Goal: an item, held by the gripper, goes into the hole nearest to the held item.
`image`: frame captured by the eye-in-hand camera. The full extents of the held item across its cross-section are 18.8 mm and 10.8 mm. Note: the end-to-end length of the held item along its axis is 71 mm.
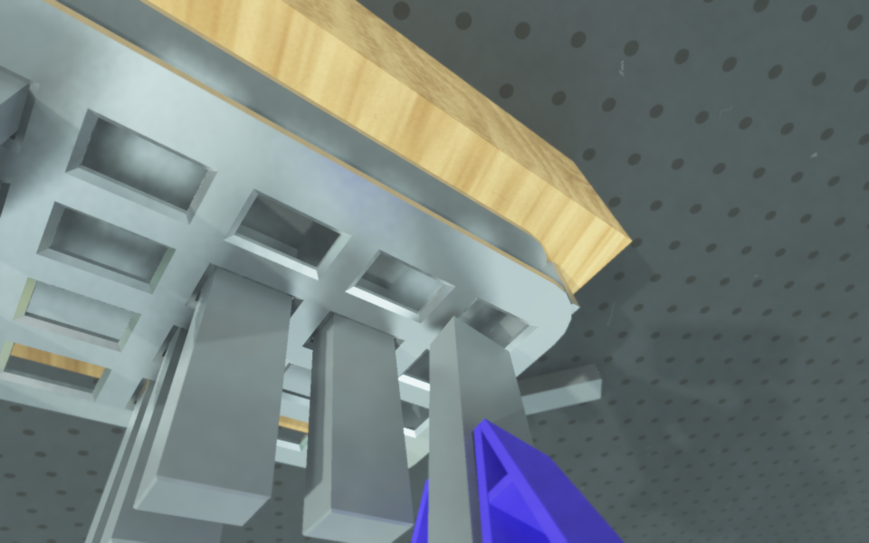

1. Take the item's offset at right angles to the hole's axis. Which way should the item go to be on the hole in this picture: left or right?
right
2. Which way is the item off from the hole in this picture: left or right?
left
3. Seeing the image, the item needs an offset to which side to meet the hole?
The right
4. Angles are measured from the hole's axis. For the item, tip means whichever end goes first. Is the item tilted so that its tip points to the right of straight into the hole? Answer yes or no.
yes
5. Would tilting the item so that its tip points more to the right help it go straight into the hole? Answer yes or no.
no
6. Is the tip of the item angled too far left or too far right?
Too far right
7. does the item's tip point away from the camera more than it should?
yes
